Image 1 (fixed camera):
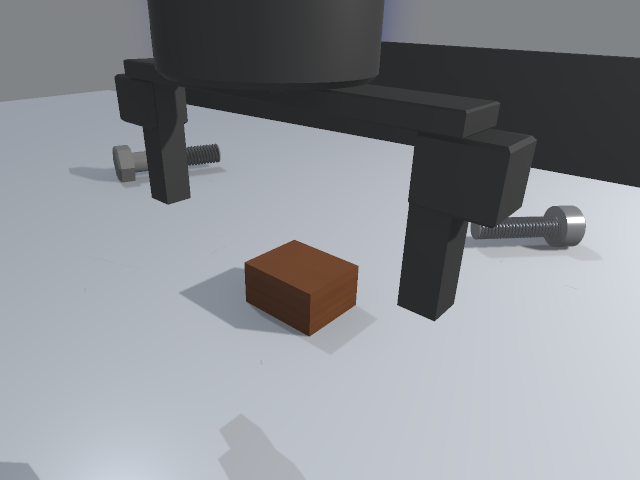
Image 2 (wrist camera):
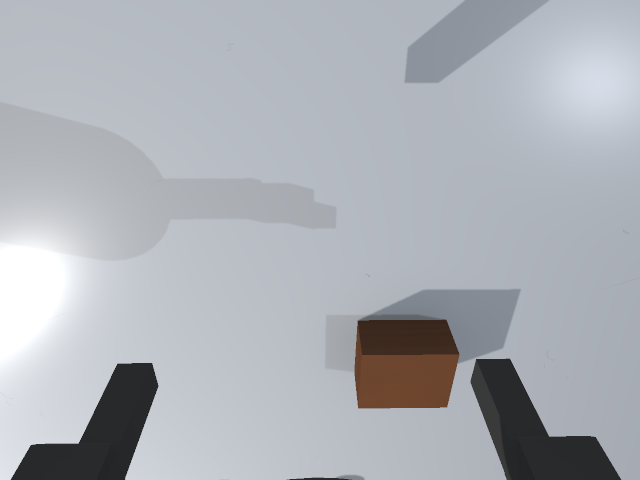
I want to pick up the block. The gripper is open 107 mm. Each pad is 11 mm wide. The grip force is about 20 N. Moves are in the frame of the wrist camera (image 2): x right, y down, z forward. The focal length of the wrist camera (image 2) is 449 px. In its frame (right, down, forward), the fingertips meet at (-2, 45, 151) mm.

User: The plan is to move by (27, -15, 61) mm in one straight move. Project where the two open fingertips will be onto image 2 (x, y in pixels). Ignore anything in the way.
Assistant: (260, 304) and (485, 301)

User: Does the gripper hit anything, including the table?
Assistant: No.
